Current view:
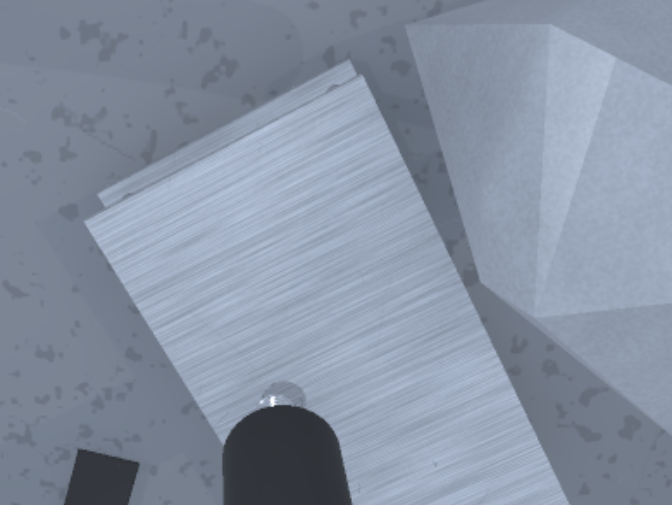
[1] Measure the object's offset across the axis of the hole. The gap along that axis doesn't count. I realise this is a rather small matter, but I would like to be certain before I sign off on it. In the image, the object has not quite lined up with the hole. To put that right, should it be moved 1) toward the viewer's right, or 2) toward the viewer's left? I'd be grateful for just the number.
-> 1
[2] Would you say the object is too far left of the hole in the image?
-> Yes
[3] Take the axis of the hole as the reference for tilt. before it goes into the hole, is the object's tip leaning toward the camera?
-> no
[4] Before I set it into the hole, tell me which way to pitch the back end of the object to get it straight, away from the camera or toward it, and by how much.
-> Away from the camera by 2°
